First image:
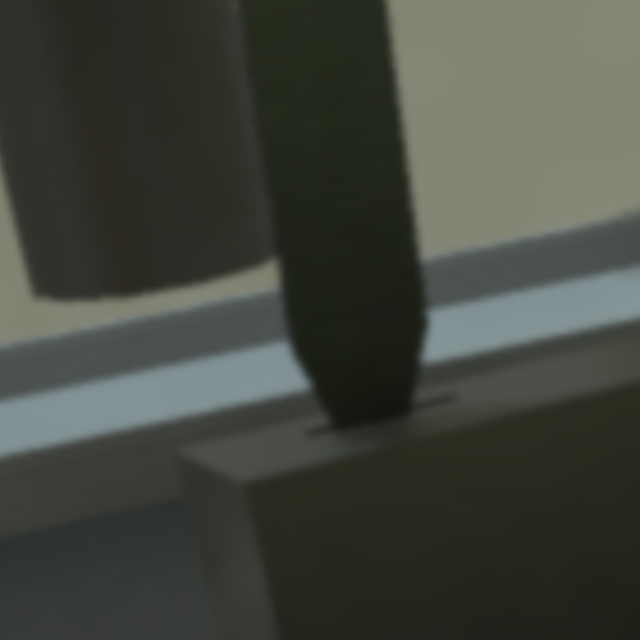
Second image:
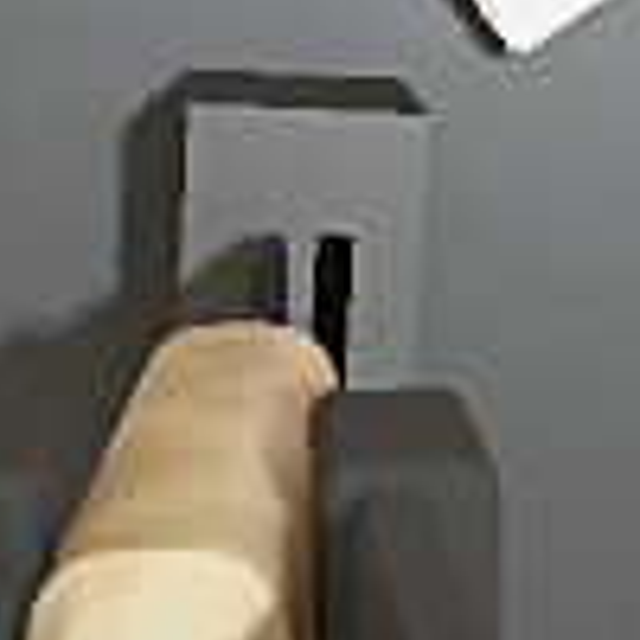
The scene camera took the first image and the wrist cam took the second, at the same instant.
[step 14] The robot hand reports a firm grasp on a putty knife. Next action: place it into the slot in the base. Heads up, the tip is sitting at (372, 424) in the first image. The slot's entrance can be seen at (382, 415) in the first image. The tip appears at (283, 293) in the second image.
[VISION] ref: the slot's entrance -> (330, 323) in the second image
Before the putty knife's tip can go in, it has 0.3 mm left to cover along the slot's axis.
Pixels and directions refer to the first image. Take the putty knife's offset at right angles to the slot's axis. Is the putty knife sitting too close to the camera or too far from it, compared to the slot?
Too close
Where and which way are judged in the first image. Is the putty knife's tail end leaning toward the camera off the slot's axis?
yes
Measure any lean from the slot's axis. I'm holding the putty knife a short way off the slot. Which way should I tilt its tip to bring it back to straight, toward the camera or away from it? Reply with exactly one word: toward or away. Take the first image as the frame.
toward
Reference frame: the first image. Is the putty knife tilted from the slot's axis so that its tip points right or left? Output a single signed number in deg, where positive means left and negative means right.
+4
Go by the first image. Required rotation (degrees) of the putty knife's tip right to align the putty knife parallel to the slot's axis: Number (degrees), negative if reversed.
+4
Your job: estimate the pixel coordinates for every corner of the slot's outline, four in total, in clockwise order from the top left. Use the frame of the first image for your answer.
(299, 432), (450, 394), (463, 398), (311, 436)
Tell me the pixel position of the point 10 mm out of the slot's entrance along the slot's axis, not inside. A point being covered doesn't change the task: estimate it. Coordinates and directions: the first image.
(359, 307)
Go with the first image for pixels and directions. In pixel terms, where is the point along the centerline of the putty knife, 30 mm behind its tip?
(324, 86)
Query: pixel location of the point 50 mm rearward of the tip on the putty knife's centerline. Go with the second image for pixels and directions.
(239, 435)
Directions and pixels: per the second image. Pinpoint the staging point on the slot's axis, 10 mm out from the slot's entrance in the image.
(336, 345)
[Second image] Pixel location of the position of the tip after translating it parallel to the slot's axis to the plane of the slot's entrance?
(283, 292)
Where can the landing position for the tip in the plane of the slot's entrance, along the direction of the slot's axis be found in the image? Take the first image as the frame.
(373, 427)
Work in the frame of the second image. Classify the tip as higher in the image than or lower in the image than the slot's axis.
higher
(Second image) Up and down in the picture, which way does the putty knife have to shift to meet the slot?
Down
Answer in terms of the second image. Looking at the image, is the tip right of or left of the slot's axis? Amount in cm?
left, 0.4 cm
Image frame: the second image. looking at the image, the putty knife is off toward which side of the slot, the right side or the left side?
the left side
